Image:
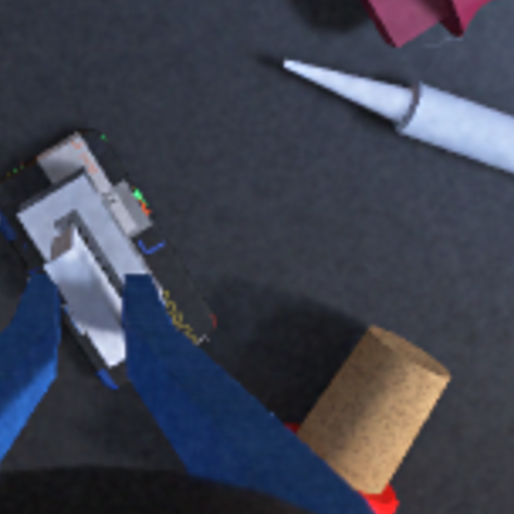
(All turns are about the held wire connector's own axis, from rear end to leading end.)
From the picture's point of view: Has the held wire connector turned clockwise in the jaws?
No

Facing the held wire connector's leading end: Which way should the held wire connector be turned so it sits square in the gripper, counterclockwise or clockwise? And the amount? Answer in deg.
32 degrees counterclockwise

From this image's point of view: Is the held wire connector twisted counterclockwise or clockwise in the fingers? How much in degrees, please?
32 degrees counterclockwise
